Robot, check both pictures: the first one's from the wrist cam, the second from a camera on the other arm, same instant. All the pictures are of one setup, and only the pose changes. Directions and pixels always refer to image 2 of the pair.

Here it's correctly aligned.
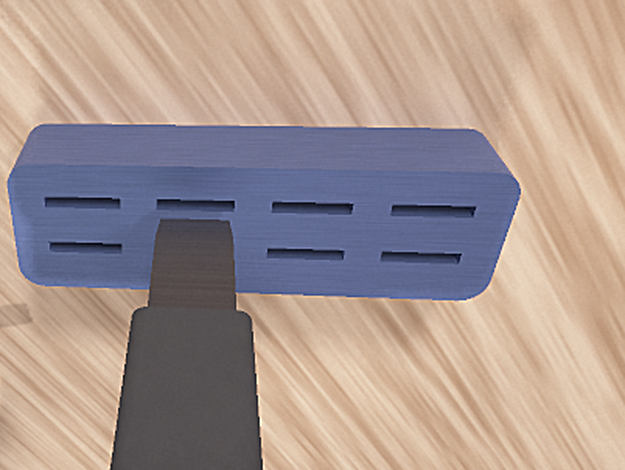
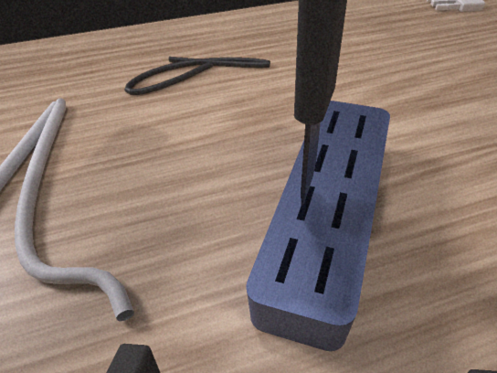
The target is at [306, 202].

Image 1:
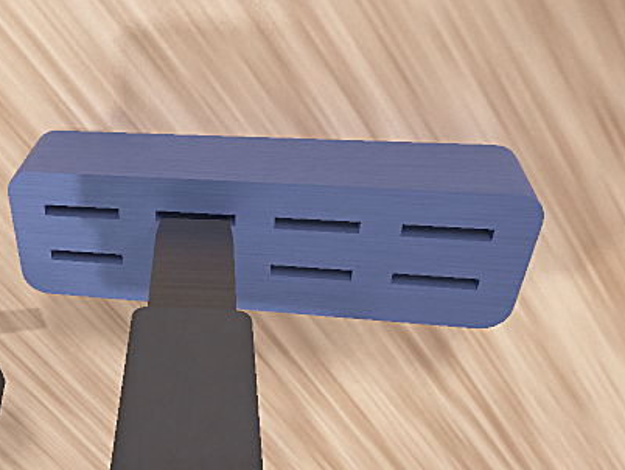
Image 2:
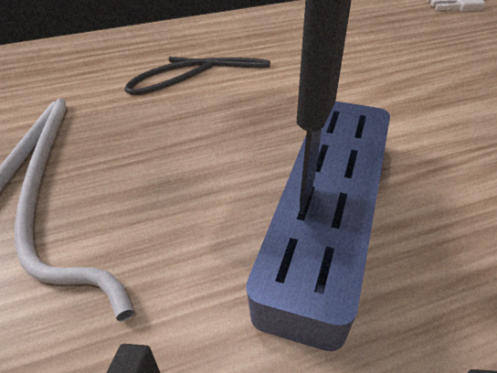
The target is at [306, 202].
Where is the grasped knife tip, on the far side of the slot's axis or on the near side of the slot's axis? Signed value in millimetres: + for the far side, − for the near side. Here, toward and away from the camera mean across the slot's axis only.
0
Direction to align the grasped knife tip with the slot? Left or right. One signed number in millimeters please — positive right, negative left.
0
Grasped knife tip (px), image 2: [306, 200]
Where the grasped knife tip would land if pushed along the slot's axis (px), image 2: [306, 202]
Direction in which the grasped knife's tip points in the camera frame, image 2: [-0.02, 0.71, 0.71]

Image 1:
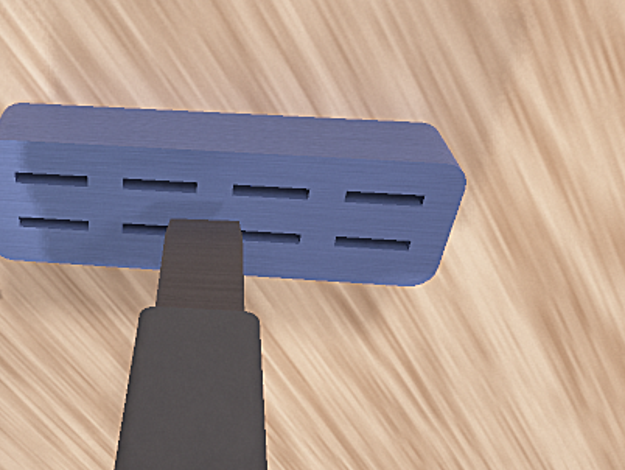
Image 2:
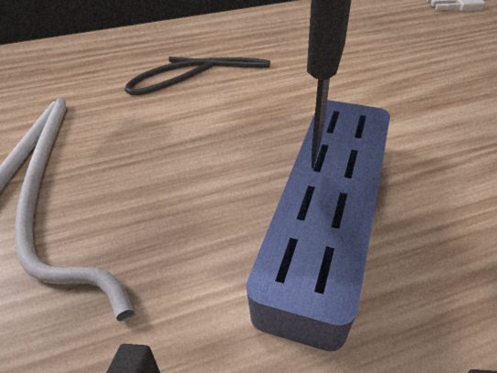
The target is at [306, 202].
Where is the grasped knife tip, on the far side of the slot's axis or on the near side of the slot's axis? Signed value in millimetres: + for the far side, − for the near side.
11
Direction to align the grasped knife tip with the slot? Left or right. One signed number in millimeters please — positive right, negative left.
-2
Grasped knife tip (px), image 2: [316, 154]
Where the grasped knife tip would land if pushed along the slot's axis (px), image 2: [313, 182]
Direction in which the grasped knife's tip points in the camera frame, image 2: [0.02, 0.62, 0.79]

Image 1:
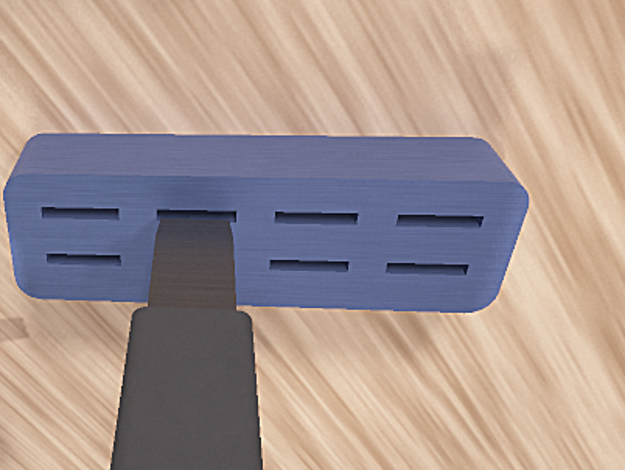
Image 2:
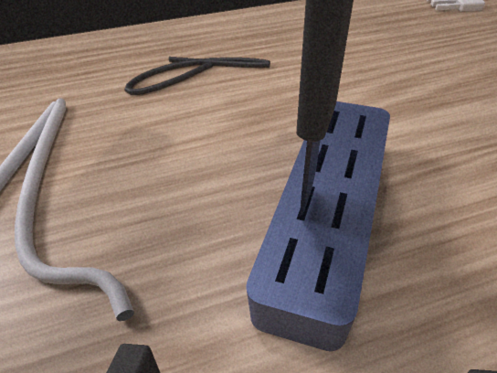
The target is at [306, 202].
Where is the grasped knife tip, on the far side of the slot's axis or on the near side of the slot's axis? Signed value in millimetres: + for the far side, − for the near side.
0
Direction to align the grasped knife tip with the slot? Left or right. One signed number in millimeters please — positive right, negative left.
0
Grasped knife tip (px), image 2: [306, 200]
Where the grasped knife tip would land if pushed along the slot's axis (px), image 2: [306, 203]
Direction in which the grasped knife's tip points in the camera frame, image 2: [0.00, 0.62, 0.78]

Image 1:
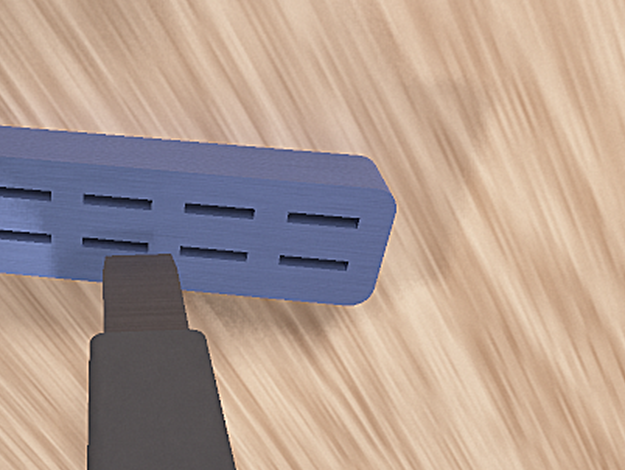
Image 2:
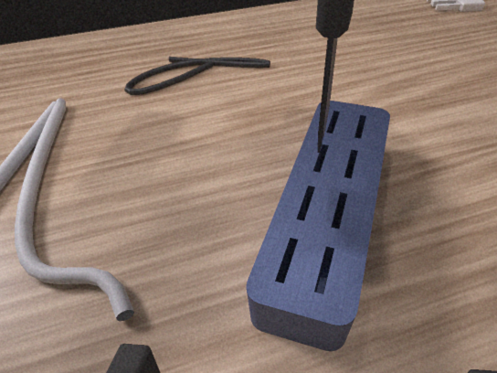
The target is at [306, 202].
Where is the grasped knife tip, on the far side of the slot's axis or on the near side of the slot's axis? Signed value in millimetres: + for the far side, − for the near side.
7
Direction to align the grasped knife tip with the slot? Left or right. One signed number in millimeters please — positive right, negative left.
-3
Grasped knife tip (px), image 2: [321, 140]
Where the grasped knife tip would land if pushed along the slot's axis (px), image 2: [315, 189]
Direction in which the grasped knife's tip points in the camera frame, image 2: [0.00, 0.73, 0.69]
